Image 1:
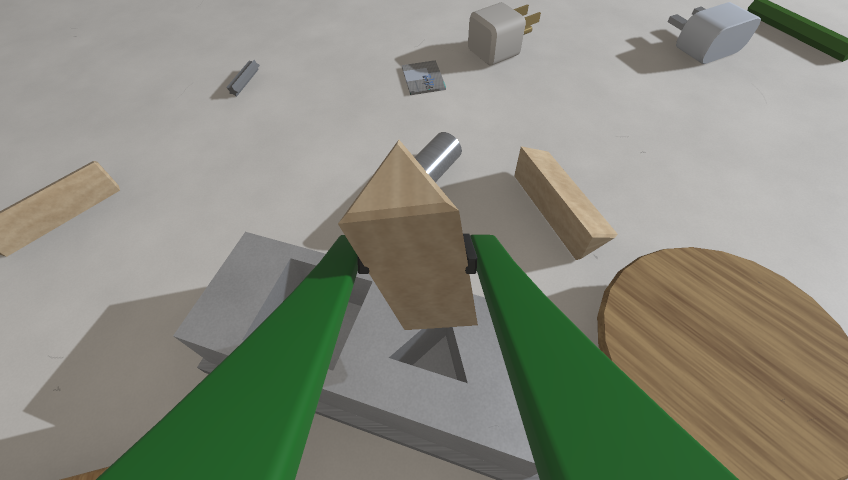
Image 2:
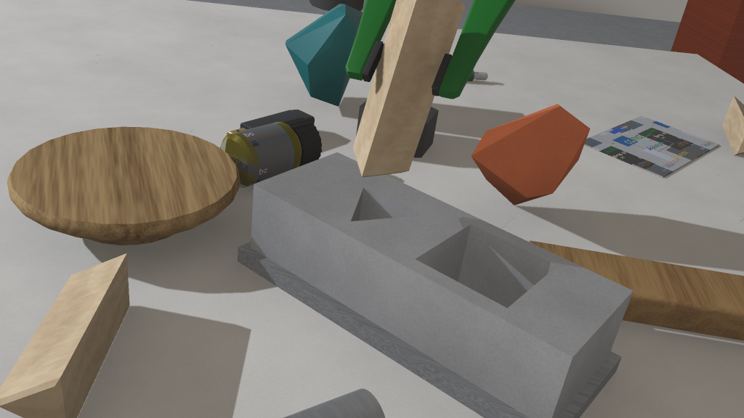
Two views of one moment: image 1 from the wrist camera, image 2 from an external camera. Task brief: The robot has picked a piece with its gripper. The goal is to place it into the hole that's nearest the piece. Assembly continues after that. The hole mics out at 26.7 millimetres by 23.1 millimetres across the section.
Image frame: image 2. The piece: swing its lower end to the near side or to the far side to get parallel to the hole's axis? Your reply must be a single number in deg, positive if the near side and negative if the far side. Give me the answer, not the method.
-1.0
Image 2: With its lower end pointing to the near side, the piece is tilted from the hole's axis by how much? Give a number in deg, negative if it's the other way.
1.0
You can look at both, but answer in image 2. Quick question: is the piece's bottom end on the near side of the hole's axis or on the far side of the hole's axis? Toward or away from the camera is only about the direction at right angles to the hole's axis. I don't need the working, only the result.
near side
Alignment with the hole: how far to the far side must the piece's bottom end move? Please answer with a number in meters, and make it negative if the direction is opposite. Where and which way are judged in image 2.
0.005
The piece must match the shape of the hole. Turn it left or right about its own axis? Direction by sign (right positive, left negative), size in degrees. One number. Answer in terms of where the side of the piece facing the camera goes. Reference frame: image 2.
-18.4
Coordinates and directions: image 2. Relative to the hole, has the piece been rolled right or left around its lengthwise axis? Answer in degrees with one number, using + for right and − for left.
18.4
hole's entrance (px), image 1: (434,348)
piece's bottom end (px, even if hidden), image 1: (440,309)
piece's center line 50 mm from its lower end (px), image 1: (408,218)
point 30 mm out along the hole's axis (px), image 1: (433,309)
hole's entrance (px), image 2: (378,207)
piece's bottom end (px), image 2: (373,167)
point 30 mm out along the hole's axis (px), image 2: (389,131)
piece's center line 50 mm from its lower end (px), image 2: (418,27)
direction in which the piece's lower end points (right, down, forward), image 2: [-0.27, 0.84, 0.46]
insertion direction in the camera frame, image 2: [-0.12, 0.87, 0.48]
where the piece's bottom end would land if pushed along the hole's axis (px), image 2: (367,212)
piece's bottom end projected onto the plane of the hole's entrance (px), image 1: (440,331)
